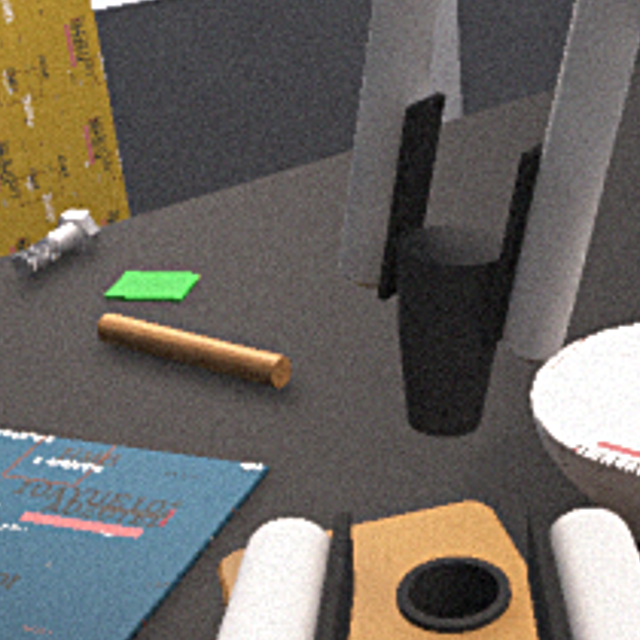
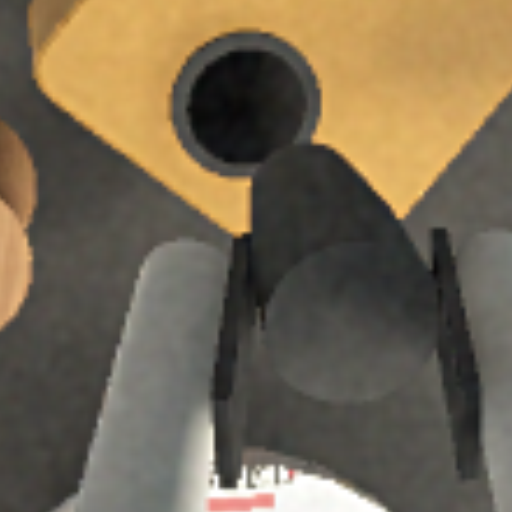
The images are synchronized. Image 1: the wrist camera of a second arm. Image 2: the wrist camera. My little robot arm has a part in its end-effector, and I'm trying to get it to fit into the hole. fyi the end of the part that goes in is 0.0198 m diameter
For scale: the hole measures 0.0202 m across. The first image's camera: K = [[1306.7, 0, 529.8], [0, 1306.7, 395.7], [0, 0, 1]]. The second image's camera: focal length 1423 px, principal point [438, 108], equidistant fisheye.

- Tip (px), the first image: [444, 419]
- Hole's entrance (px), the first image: [453, 589]
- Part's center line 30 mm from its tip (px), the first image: [451, 283]
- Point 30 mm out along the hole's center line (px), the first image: [447, 475]
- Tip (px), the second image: [303, 192]
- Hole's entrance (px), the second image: [247, 107]
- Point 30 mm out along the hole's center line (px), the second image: [283, 162]
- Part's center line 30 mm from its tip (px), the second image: [342, 292]
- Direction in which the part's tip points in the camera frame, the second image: [-0.24, -0.34, 0.91]
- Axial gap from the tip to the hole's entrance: 43.4 mm
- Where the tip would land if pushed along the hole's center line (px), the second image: [247, 108]
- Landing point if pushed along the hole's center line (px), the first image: [454, 589]

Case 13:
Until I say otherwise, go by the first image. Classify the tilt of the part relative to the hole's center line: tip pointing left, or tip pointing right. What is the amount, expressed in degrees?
Left, 5.4°

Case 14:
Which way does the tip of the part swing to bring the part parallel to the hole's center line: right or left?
Right
